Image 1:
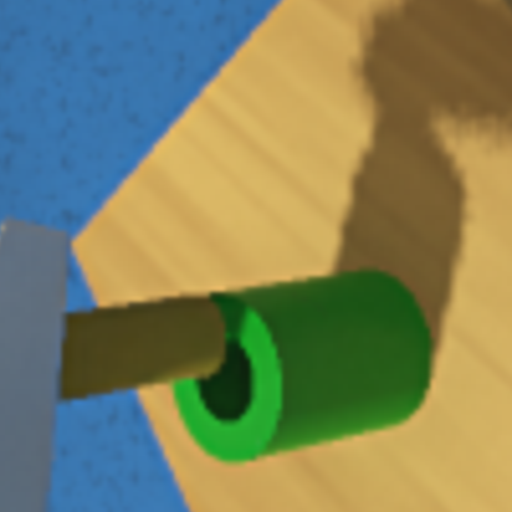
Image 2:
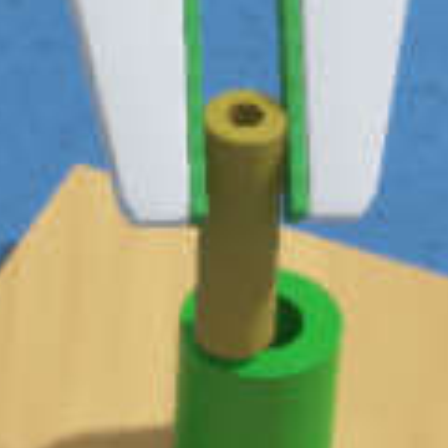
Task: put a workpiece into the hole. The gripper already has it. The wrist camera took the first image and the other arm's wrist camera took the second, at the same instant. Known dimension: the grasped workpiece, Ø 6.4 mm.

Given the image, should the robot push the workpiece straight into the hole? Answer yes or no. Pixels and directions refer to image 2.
No. Move the workpiece 2.2 mm right and 2.9 mm away from the camera. Then guide it straight in.
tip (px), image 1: [199, 334]
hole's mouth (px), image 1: [224, 377]
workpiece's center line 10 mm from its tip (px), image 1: [101, 350]
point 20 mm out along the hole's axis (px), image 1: [20, 416]
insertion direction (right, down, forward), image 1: [0.72, 0.05, 0.69]
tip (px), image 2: [233, 330]
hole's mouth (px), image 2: [261, 320]
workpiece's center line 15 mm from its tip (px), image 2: [240, 188]
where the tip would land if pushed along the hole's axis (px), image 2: [232, 343]
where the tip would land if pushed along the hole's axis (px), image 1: [212, 332]
